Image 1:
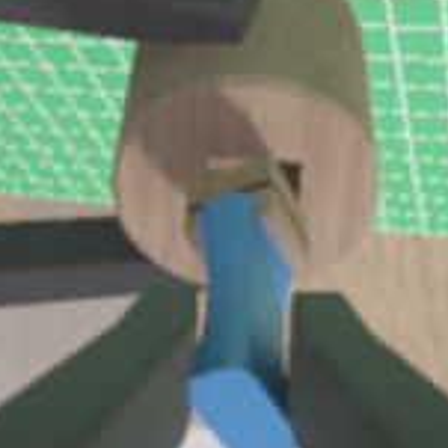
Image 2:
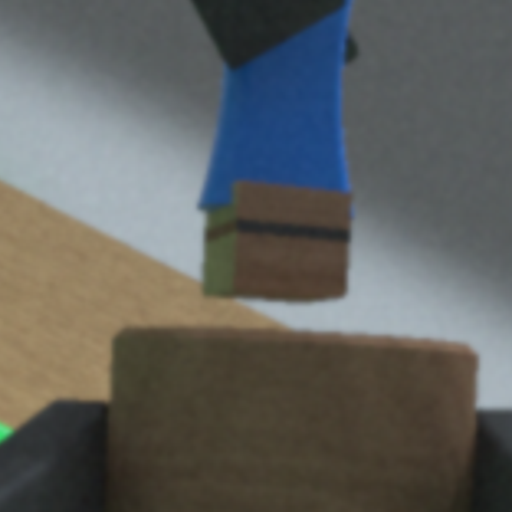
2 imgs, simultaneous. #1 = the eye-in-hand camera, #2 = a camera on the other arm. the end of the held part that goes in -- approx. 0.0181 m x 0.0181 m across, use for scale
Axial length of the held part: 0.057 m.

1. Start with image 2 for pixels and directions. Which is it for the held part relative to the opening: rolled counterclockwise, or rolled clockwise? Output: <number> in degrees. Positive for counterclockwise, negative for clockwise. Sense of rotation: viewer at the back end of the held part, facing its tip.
27
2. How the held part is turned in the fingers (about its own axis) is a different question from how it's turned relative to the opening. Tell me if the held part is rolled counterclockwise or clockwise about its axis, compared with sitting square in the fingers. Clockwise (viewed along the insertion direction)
Counterclockwise
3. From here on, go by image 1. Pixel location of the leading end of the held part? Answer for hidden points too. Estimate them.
(249, 199)
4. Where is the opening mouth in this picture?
(251, 198)
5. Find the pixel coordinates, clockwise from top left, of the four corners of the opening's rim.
(203, 157), (302, 161), (296, 236), (204, 233)
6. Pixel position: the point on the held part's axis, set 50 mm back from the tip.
(243, 387)
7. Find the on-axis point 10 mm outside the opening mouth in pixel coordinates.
(251, 229)
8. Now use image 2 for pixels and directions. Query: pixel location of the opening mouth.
(299, 338)
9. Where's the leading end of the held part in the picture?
(271, 297)
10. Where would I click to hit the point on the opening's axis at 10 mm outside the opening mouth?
(302, 274)
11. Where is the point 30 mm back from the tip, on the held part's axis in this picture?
(281, 105)
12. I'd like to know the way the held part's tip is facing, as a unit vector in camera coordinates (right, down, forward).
[-0.05, 1.00, 0.03]
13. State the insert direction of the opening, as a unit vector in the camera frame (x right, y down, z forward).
[-0.05, 1.00, 0.03]
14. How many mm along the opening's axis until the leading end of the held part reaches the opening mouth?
6.1 mm
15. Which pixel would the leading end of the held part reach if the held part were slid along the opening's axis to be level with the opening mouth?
(270, 336)
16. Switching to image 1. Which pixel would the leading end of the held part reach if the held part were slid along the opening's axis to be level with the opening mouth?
(249, 181)
